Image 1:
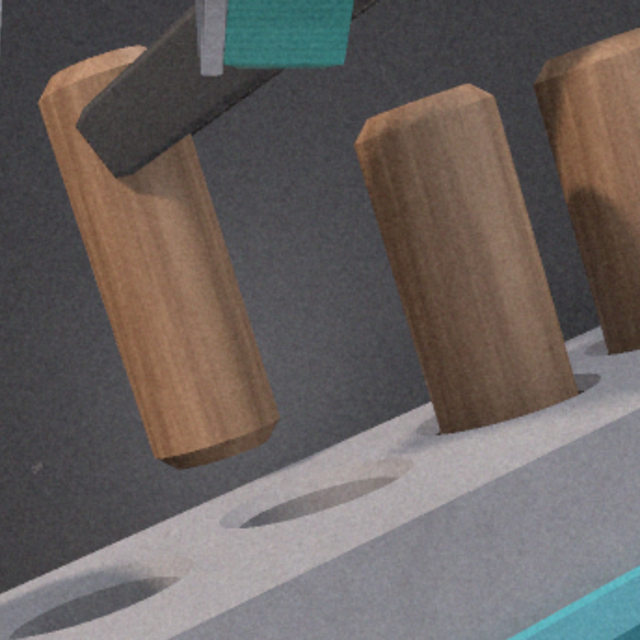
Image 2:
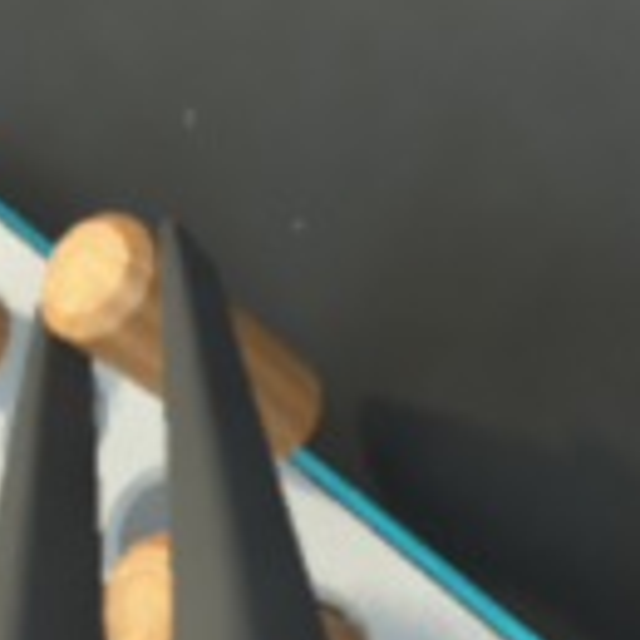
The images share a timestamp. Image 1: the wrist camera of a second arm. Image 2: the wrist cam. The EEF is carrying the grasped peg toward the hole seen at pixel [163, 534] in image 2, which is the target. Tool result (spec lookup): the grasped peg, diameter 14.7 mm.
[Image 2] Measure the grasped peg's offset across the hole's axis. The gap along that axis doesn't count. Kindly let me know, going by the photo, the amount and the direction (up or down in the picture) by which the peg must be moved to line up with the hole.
Down, 21.1 mm
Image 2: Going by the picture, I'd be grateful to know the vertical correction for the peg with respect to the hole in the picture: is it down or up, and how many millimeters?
Down, 21.1 mm
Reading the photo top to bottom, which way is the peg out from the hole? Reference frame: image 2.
Toward the top
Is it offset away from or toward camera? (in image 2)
Toward
